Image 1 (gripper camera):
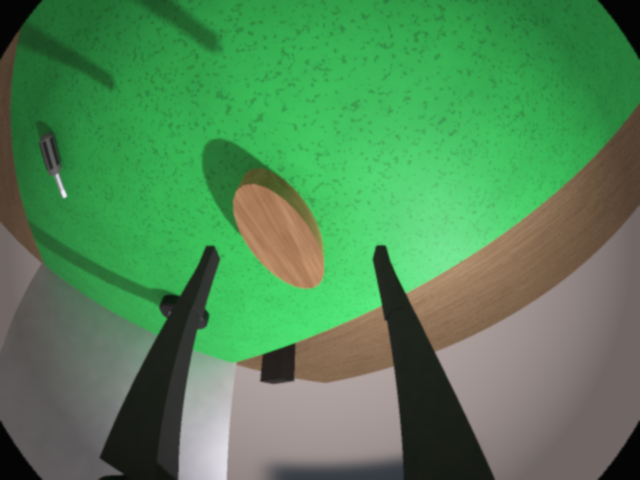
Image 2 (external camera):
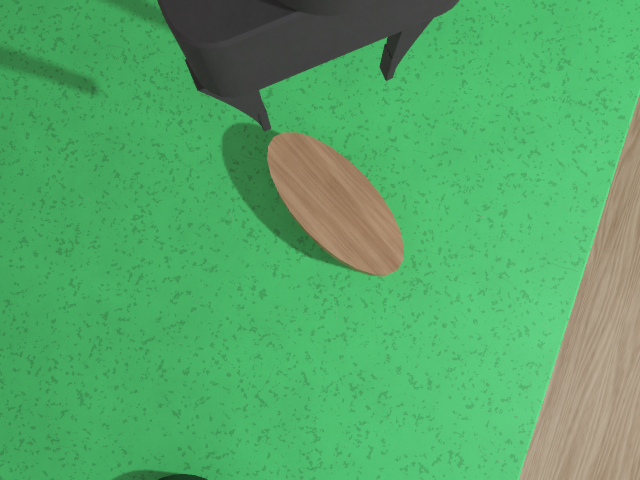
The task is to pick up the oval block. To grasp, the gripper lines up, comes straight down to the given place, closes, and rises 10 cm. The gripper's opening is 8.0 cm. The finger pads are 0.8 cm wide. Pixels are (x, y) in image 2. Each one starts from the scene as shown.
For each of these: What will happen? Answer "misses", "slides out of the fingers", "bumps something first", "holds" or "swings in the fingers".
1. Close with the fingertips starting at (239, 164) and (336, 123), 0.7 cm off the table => slides out of the fingers
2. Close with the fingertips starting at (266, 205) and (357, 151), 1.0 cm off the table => holds
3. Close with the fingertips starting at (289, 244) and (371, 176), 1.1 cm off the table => holds
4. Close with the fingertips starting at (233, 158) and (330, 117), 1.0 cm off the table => slides out of the fingers
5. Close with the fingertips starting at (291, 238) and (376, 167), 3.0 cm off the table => misses
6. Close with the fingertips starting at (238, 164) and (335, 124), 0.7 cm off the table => slides out of the fingers
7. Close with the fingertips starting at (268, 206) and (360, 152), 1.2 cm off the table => holds
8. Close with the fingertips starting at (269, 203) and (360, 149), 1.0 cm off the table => holds
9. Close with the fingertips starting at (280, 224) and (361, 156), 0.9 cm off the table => holds
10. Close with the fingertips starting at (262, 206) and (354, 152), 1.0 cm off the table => holds
